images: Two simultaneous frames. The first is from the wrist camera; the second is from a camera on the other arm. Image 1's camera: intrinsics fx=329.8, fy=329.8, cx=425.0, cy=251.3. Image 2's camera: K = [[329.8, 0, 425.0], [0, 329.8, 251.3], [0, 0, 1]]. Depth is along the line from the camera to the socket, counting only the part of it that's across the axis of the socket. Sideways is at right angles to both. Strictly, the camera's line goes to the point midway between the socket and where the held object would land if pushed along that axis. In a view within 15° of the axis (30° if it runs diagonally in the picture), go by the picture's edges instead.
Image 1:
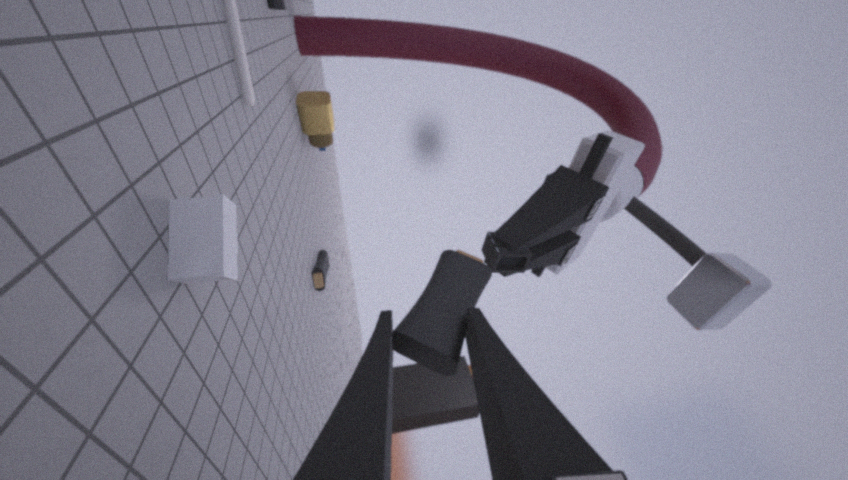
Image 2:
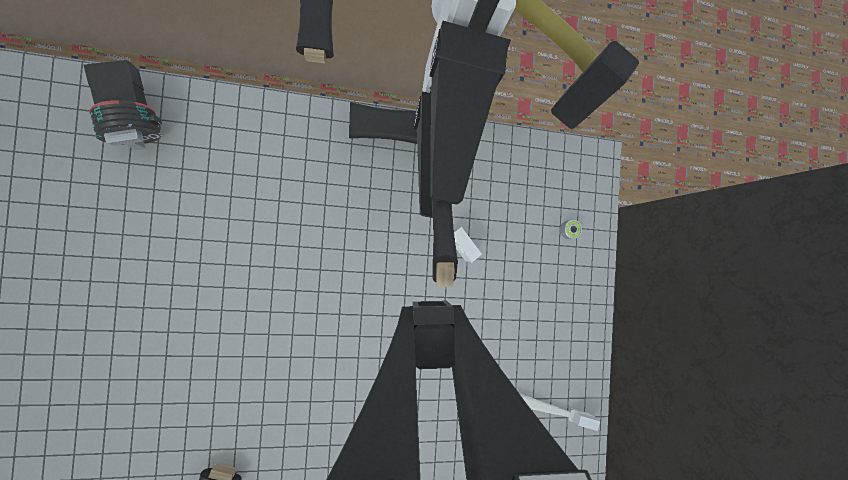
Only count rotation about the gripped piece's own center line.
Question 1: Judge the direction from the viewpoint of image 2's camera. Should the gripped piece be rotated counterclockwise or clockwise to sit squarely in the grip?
Clockwise
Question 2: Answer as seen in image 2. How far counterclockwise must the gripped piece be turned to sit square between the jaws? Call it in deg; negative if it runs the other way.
-13
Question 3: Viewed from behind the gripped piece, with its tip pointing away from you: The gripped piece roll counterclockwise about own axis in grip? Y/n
No
